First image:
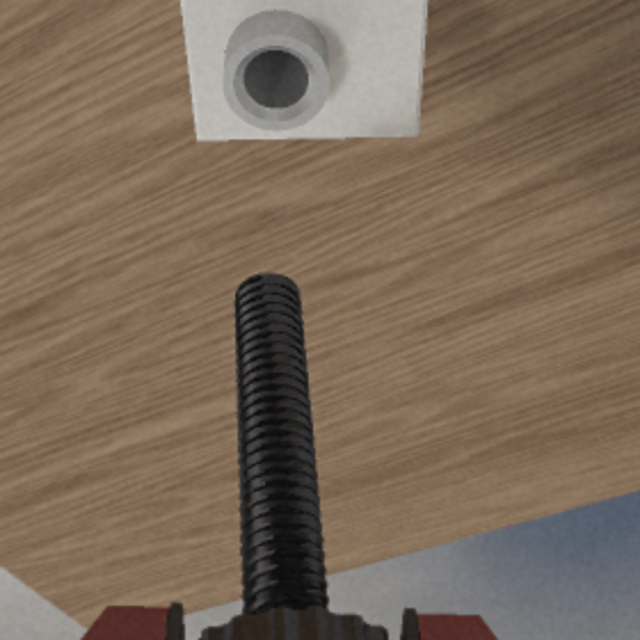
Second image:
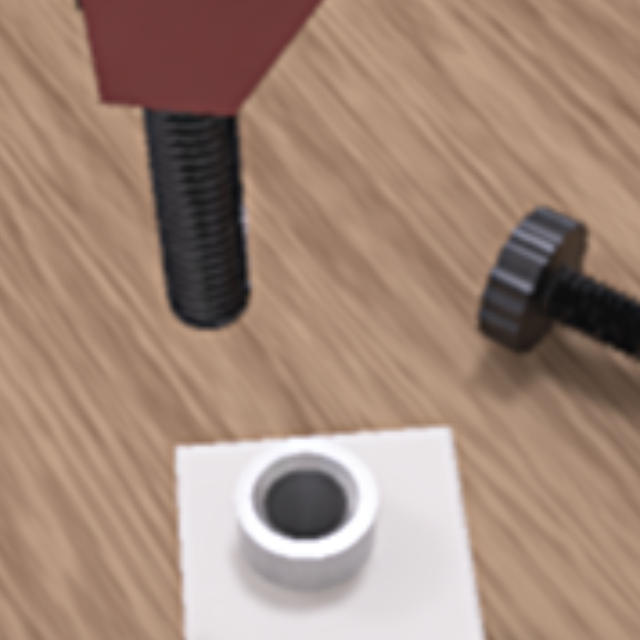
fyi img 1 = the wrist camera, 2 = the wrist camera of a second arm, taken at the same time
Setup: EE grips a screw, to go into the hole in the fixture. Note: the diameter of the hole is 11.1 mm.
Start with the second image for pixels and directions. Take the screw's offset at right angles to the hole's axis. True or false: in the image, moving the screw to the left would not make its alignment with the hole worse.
False

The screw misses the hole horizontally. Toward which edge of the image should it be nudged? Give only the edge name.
right

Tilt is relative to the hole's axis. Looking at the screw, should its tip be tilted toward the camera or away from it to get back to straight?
toward
